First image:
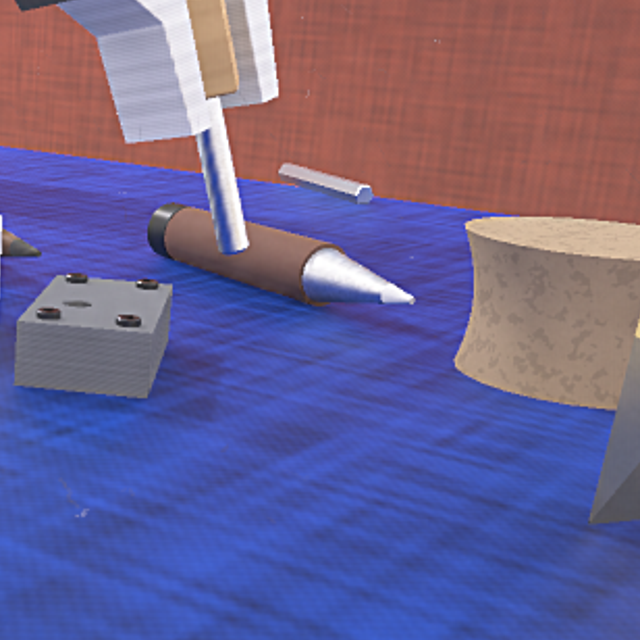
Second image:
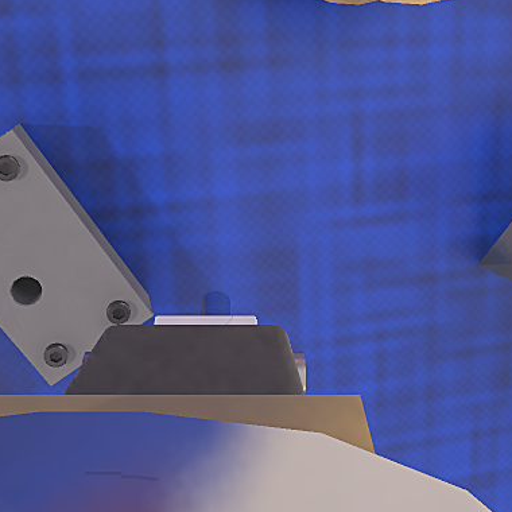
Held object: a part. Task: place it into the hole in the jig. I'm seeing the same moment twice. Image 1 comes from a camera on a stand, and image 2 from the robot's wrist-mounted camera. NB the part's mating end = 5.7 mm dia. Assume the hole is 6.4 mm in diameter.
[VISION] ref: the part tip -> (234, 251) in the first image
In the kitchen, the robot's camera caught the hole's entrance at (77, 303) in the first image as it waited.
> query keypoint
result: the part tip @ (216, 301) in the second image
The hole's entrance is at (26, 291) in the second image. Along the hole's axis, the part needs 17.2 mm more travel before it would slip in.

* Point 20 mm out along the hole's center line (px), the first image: (83, 210)
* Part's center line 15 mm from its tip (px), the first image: (219, 176)
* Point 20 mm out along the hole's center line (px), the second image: (16, 326)
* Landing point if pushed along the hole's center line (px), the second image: (202, 274)
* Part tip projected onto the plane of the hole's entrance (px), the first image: (225, 338)

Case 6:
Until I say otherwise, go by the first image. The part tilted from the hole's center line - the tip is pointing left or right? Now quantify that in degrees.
Right, 16°

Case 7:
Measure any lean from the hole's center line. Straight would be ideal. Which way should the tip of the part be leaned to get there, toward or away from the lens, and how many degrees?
Toward the lens, 4°

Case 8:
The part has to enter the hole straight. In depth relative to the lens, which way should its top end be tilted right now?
Away from the lens

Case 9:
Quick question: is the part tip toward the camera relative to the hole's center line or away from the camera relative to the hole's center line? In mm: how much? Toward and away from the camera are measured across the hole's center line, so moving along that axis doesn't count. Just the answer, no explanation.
Toward, 22.0 mm

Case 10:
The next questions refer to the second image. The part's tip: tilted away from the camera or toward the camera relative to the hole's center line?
Toward

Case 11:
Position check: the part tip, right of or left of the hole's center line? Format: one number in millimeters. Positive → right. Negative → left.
+37.9
